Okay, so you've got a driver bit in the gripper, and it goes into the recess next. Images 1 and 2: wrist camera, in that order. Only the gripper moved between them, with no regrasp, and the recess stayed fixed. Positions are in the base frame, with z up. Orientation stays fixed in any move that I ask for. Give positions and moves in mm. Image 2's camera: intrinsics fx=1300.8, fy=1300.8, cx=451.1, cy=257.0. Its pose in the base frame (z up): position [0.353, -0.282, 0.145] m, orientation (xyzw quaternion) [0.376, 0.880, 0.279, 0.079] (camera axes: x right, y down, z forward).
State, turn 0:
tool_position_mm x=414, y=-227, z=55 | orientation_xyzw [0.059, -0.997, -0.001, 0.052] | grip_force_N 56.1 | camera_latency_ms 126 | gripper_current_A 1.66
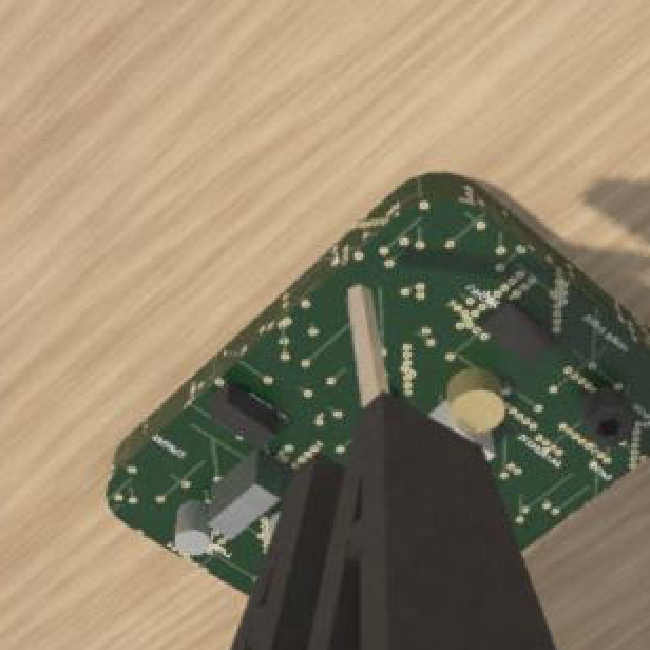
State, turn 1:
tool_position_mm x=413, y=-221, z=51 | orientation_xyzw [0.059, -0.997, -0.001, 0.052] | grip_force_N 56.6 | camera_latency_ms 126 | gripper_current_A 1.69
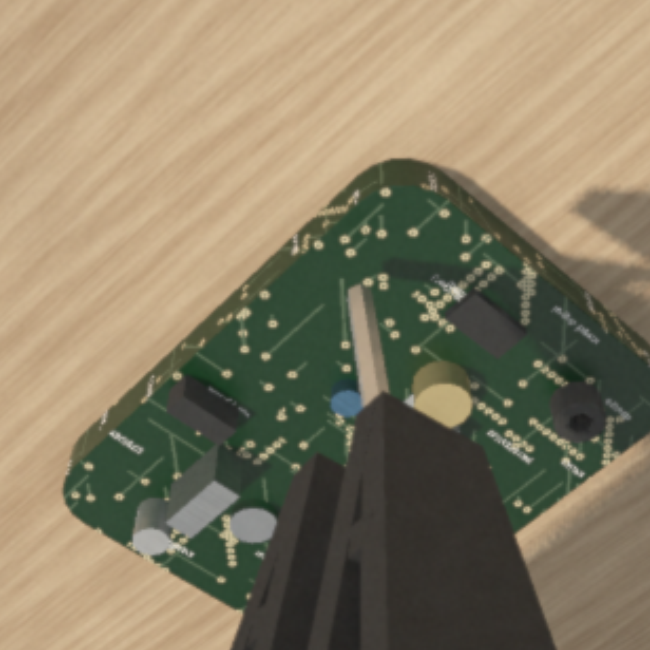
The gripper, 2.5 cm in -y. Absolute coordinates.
x=413, y=-246, z=51
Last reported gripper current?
1.69 A
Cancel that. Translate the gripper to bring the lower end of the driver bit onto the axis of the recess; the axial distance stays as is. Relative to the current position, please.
x=-3, y=38, z=0
